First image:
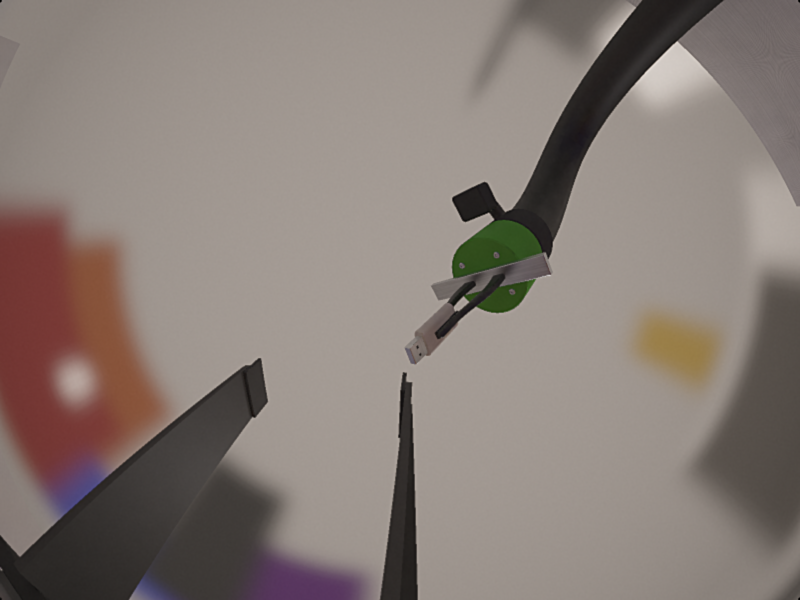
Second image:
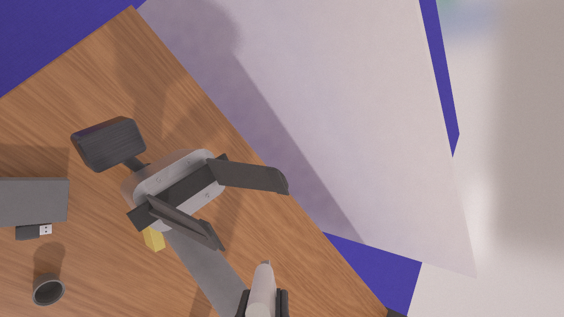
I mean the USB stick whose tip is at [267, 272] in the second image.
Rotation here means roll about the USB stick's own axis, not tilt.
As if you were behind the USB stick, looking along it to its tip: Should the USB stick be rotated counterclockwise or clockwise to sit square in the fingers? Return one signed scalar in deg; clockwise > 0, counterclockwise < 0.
11
